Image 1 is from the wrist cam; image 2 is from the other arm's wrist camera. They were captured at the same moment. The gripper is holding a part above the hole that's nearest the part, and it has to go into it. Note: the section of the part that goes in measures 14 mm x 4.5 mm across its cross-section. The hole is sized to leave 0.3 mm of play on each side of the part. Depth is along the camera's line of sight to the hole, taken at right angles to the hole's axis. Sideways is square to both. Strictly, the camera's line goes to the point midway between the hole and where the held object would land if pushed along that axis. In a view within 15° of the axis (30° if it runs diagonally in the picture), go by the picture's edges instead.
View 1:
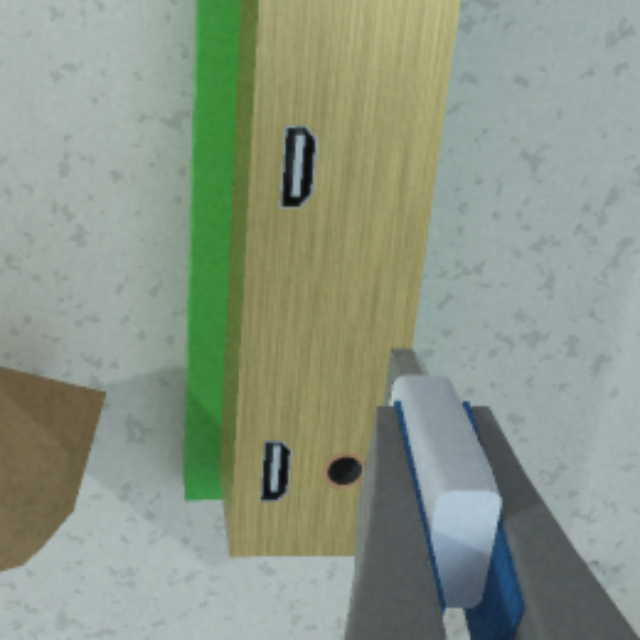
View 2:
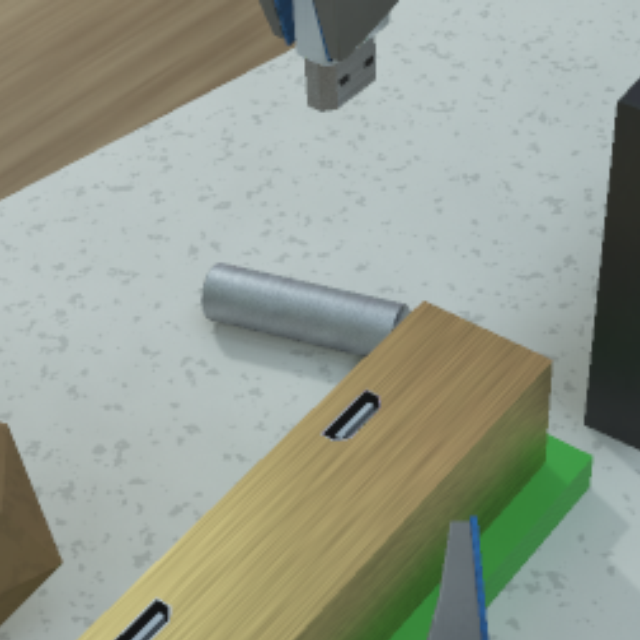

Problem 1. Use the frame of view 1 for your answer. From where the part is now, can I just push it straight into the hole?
No. Tilt the part's back end 2° farther from the camera, pivoting on its tip. Move the part 3.7 mm left and 1.8 mm closer to the camera. Then slide it straight in.
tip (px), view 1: [401, 395]
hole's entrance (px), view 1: [298, 167]
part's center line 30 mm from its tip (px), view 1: [450, 528]
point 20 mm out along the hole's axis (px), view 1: [313, 213]
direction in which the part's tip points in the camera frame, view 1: [0.00, -0.55, 0.84]
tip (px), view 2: [346, 91]
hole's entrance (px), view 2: [354, 417]
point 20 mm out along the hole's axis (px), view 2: [348, 344]
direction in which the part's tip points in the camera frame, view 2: [0.05, 0.61, 0.79]
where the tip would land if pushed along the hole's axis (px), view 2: [369, 426]
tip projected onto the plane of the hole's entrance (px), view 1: [321, 168]
